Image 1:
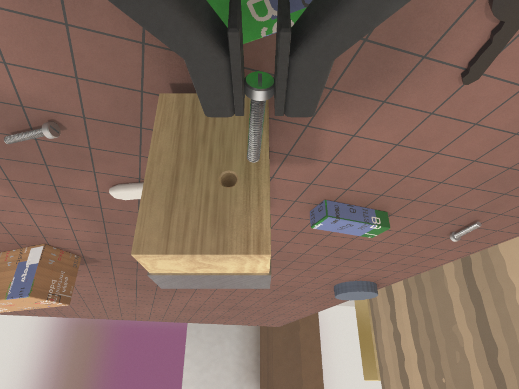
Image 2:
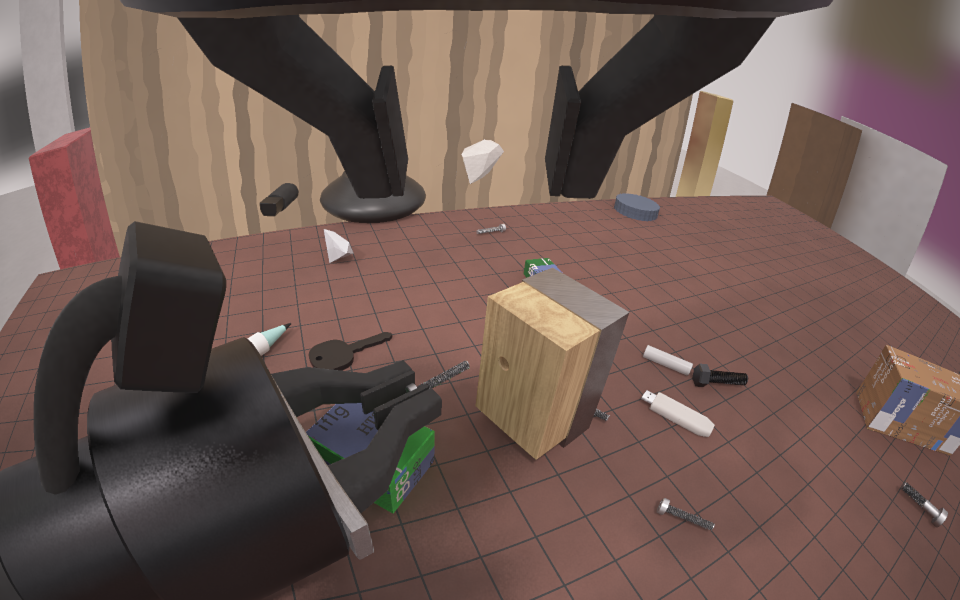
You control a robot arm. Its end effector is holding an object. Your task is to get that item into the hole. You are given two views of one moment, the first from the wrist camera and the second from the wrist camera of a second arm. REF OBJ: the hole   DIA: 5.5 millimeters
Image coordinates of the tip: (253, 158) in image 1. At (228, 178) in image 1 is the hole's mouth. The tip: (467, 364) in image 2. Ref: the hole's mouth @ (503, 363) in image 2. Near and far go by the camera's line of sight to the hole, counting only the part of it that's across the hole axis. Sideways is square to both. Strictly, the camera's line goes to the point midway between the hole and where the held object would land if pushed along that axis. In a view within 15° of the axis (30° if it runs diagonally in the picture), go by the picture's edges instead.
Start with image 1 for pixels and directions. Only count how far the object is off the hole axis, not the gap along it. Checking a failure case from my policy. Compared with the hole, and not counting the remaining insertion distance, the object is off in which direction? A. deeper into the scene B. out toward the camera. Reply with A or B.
B

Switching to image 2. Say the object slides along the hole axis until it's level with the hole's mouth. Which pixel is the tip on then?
(490, 352)

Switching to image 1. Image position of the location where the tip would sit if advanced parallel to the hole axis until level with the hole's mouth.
(253, 179)

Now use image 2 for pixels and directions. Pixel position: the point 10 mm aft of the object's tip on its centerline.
(447, 375)

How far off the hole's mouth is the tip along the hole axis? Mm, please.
12.7 mm

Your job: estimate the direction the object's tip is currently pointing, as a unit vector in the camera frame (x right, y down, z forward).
[0.81, -0.38, 0.45]

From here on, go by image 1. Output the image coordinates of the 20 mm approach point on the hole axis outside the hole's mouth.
(223, 143)

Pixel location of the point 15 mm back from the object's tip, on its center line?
(256, 120)

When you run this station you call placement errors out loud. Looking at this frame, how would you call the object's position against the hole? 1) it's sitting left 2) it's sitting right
2

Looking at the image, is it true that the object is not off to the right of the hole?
No

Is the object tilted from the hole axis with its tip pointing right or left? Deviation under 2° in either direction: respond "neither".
left

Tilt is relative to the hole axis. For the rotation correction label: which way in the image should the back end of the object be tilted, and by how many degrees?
Left, 5°

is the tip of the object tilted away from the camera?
no

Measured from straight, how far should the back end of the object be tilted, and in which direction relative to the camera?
8°, toward the camera

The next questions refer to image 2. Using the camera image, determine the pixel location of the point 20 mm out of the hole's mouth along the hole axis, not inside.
(466, 383)
